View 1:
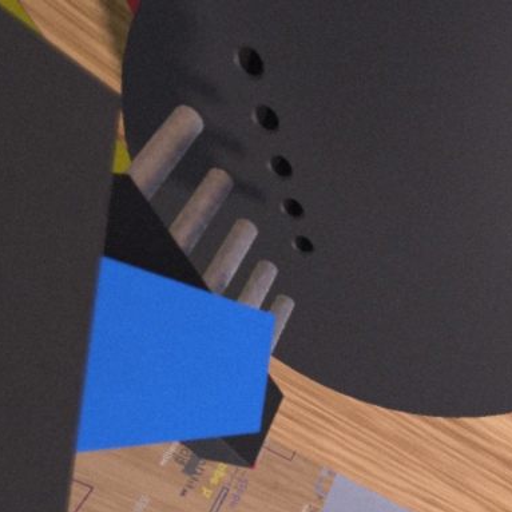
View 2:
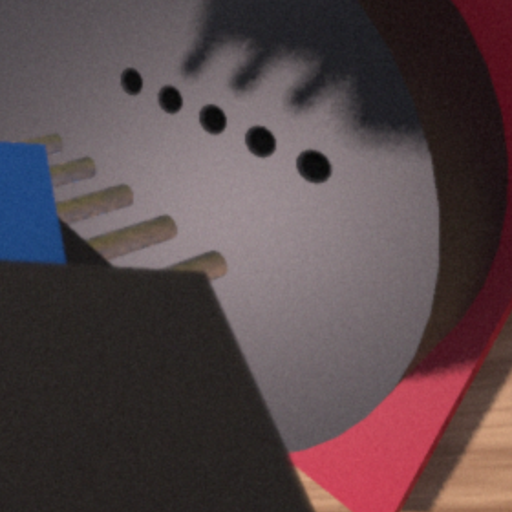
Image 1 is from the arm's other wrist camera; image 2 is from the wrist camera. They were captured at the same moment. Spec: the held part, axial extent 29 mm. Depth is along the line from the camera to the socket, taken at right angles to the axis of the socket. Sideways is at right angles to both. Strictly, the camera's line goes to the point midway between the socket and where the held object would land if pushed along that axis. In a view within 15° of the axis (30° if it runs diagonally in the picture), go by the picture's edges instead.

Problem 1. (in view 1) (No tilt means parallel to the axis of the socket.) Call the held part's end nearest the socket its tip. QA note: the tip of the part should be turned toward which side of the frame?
Right

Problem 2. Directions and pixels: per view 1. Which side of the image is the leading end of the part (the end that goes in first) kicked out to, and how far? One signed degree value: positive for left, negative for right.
6°

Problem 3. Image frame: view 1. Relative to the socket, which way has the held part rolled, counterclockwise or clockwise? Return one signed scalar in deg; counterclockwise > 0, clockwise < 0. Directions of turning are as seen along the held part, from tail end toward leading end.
1

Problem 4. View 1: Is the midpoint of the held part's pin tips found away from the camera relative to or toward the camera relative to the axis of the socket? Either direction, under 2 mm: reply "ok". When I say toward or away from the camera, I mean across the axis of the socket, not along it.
Toward

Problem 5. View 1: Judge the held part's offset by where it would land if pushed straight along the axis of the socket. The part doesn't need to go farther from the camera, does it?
Yes, it does.

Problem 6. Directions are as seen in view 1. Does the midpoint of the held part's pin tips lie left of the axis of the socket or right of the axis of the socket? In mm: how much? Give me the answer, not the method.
Right, 1.8 mm

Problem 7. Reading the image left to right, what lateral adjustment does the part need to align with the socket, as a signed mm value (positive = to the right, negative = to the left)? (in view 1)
-1.8 mm
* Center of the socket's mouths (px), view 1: (279, 167)
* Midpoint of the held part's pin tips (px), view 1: (246, 227)
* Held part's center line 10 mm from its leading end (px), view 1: (217, 277)
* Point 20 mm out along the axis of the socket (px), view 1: (224, 232)
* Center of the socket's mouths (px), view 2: (212, 119)
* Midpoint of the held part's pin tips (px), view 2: (125, 195)
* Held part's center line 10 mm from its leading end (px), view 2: (66, 212)
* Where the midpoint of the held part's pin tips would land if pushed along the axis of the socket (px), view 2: (217, 154)
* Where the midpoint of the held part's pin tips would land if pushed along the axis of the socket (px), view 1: (303, 157)
